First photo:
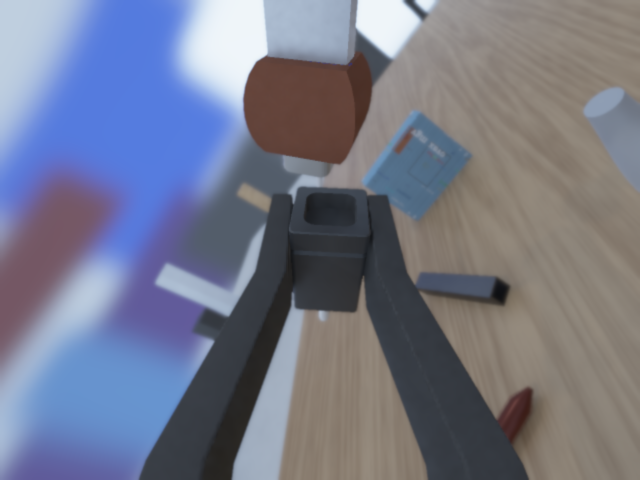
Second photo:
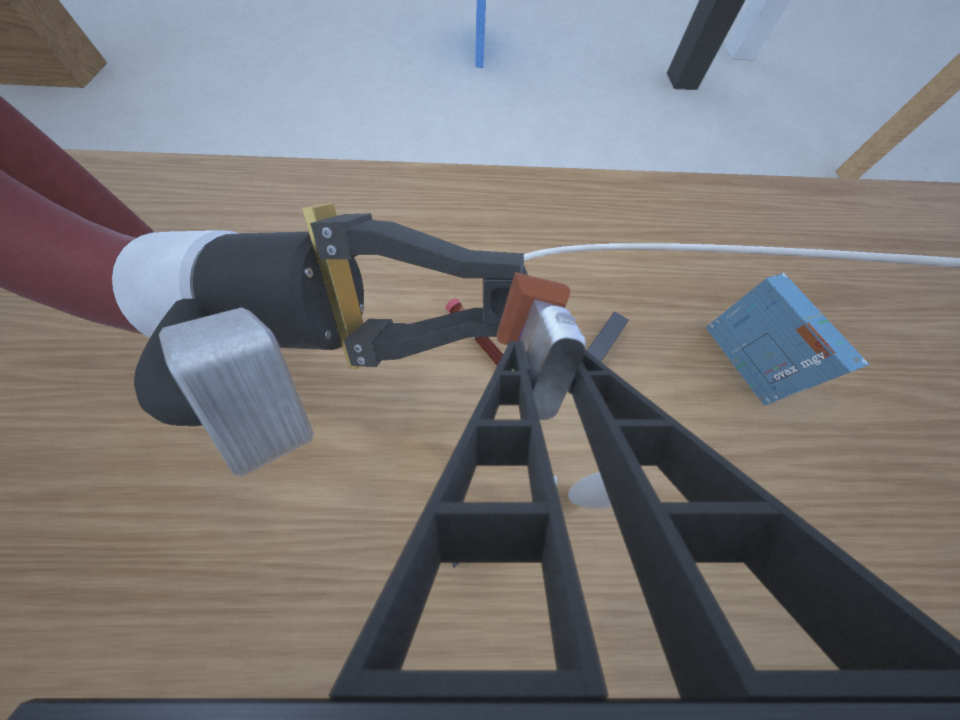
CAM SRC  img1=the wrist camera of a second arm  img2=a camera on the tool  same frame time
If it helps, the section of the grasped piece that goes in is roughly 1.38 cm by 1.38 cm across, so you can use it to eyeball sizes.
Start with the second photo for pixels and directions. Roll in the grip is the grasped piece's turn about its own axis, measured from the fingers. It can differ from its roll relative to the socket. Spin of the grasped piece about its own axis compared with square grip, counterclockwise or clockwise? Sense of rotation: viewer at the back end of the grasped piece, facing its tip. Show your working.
Across its tip, its midline runs from [512, 294] to [540, 301]
Square in the fingers, that would run from [511, 298] to [540, 298]
So it's rolled about 14° clockwise
Answer: Clockwise

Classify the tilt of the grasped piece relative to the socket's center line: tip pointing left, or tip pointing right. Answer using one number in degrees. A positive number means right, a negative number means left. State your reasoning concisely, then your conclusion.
Tip at [526, 298]
50 mm back along its center line: [544, 353]
If it were straight, that would be at [544, 353]
The difference has a component of 0.0 px right
At about 3.15 px/mm, that's 0.0 / 3.15 = 0.0 mm
Its back end leans asin(0.0 / 50) = 0° that way
Answer: 0

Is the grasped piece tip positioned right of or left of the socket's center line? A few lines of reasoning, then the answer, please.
Tip at [526, 298], socket at [506, 303]
Gap along the axis ≈ 10.3 mm
Pushed straight in, it lands at [523, 290]
Its miss has a component of 19.7 px right
Scale that way ≈ 2.1 px/mm
Offset = 19.7 / 2.1 = 9.4 mm
Answer: Right

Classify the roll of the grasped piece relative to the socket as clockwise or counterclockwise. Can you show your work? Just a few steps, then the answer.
Across its tip, its midline runs from [512, 294] to [540, 301]
Matched to the socket, that would run from [511, 298] to [540, 298]
So it's rolled about 14° clockwise
Answer: Clockwise

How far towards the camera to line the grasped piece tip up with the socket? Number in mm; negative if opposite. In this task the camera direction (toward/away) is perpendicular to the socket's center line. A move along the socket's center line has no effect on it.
-3.9

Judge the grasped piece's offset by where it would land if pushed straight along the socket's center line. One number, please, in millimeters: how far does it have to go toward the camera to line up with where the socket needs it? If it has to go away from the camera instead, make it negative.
-3.9 mm
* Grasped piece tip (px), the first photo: [311, 163]
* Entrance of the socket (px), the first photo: [330, 208]
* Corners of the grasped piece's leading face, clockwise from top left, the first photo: [298, 149], [338, 156], [326, 179], [282, 170]
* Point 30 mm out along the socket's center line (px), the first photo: [335, 108]
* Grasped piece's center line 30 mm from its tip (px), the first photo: [311, 48]
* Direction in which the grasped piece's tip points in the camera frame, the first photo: [-0.02, 0.72, 0.69]
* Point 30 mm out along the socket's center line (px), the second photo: [511, 330]
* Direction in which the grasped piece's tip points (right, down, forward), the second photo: [0.00, -0.51, 0.86]
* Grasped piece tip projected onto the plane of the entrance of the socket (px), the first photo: [311, 192]
